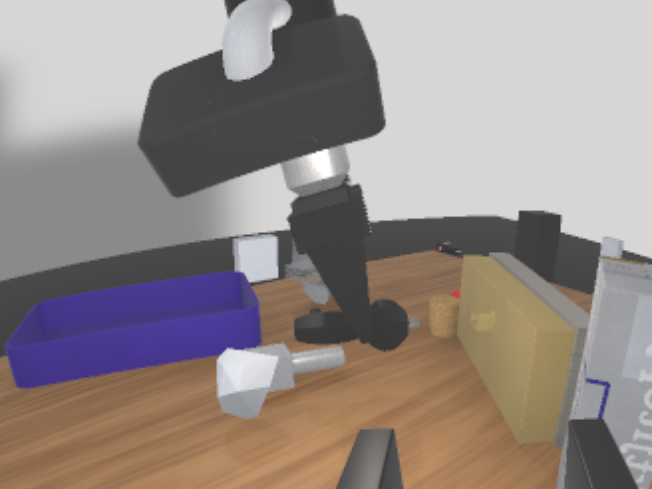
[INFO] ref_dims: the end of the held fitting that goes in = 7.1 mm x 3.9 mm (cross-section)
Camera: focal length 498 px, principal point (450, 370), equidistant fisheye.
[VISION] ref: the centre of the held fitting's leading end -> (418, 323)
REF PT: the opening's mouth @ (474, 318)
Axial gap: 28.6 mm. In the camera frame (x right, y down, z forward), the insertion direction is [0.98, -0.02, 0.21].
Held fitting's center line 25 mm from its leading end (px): (370, 325)
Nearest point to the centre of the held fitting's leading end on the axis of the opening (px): (419, 318)
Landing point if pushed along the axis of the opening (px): (472, 323)
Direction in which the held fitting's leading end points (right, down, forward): [0.97, -0.06, 0.23]
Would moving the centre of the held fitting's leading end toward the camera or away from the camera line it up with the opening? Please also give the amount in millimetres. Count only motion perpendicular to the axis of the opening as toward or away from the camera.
Can't tell exactly from this view: probably between 17.0 mm toward and 1.0 mm toward. I'd look again from closer, or from another side.
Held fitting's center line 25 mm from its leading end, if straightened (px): (369, 323)
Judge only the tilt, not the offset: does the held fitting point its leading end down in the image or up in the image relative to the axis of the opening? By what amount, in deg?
Up, 2°
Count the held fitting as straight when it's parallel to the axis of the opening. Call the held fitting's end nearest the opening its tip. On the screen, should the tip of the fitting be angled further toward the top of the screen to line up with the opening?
No
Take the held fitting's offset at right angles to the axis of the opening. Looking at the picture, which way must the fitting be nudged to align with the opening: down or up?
Up
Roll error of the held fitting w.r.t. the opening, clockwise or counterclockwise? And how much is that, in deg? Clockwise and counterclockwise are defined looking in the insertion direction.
Can't tell exactly from this view: probably between 43° clockwise and 24° counterclockwise. A closer look or another angle would help.
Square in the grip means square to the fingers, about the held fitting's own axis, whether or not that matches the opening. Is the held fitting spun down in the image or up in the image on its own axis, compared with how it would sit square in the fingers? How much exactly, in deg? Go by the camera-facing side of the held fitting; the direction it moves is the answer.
Unclear from this view: somewhere between 19° up and 49° down. I'd look again from closer, or from another side.
